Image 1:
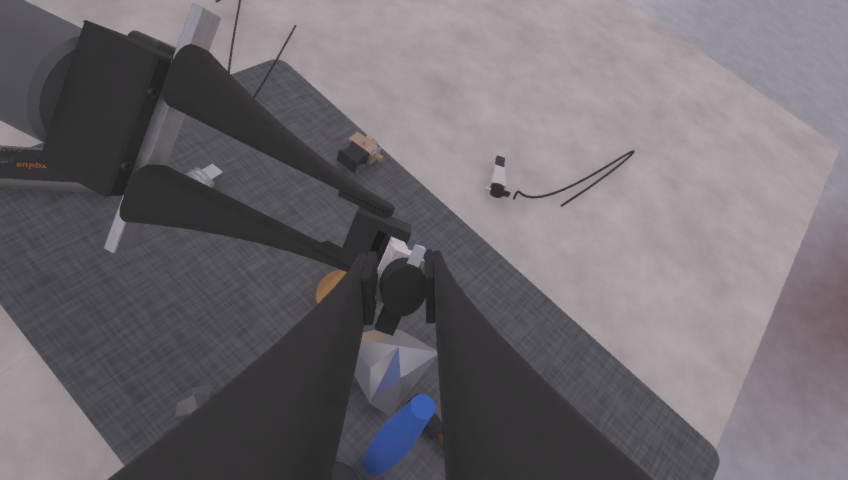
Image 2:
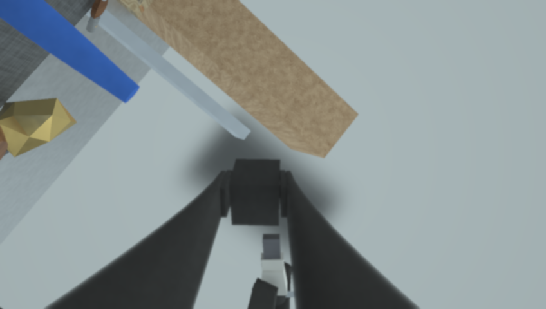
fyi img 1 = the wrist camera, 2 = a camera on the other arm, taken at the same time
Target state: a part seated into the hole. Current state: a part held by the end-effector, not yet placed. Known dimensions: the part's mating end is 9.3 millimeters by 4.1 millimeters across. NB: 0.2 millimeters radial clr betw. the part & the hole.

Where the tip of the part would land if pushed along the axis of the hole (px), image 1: [388, 236]
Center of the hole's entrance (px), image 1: [378, 243]
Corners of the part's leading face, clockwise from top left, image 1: [386, 232], [396, 236], [387, 258], [377, 254]
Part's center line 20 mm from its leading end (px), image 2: [272, 261]

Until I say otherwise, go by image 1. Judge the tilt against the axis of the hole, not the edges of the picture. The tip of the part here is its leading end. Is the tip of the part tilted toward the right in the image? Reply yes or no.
no

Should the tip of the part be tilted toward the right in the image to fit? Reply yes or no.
yes
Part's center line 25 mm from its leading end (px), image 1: [393, 263]
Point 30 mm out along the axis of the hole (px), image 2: [263, 254]
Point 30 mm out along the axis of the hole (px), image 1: [374, 260]
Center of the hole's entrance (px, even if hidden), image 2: [262, 209]

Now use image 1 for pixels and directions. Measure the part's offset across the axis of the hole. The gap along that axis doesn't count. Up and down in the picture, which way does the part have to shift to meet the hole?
Down
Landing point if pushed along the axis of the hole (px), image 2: [270, 206]

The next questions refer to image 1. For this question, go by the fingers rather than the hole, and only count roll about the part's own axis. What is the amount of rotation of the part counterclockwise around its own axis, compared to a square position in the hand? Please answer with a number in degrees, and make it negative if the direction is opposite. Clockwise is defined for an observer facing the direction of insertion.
-25

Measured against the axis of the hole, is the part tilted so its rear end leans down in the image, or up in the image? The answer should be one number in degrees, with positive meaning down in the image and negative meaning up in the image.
1
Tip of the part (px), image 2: [271, 236]
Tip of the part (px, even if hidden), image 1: [386, 245]

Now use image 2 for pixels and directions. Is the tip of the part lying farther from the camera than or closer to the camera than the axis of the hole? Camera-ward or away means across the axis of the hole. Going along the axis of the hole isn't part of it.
Farther

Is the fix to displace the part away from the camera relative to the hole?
No
